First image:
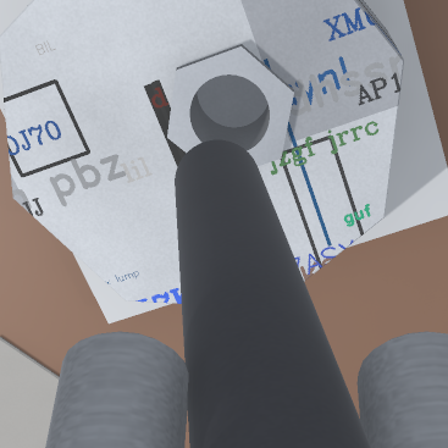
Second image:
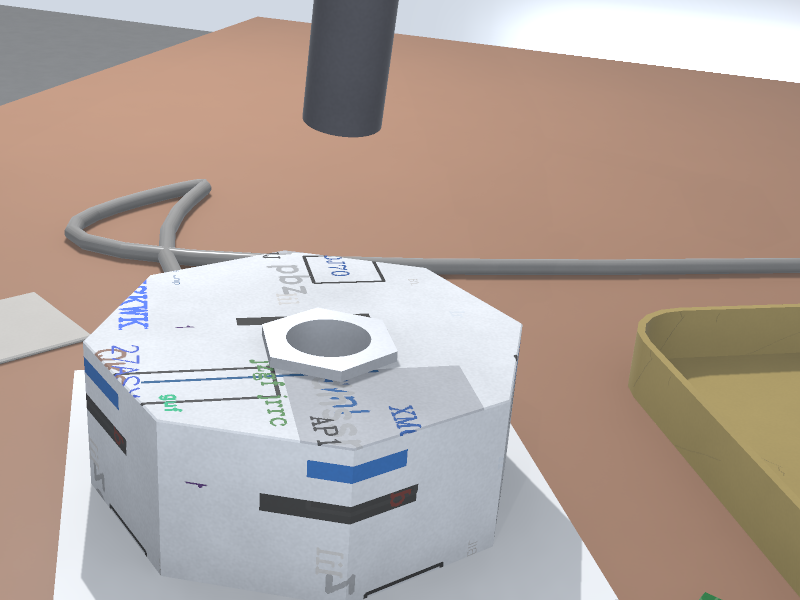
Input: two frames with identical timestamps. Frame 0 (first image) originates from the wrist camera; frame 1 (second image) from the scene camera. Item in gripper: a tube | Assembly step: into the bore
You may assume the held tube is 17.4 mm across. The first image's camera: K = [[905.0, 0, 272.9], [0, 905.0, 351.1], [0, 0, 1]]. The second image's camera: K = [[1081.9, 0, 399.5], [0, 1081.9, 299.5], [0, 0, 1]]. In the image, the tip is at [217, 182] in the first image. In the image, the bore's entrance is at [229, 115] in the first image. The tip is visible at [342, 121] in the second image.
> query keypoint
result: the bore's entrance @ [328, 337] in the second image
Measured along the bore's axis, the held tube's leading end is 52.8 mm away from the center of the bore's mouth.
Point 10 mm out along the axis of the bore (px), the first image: [228, 126]
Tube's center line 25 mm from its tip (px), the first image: [225, 218]
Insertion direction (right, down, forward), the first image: [0.00, -0.50, 0.87]
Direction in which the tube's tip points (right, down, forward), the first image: [-0.11, -0.42, 0.90]
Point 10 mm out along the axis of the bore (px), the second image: [330, 299]
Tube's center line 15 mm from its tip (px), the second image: [349, 55]
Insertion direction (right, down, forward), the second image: [-0.07, 0.91, 0.41]
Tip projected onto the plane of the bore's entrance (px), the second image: [332, 337]
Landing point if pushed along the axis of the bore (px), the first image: [228, 112]
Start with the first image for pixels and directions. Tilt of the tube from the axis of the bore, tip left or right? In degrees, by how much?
6° left
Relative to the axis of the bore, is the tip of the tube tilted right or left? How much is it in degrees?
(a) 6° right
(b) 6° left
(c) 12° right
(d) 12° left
b
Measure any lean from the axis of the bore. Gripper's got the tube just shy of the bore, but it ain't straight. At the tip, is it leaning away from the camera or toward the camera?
Away
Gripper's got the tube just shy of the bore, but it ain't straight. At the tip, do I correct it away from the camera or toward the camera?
Toward
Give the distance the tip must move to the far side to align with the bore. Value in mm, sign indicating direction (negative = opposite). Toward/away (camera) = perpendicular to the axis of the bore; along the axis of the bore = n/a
1
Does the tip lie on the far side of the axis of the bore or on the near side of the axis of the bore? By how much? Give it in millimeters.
1 mm to the near side
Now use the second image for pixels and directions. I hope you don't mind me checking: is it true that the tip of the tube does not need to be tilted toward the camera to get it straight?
No
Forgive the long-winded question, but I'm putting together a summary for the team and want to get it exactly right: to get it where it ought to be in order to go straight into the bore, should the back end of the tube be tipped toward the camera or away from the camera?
Away
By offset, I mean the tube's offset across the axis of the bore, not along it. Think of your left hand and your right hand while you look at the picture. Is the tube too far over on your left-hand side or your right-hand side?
It's too far over on the right-hand side.
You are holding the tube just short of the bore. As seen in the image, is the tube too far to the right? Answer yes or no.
Yes
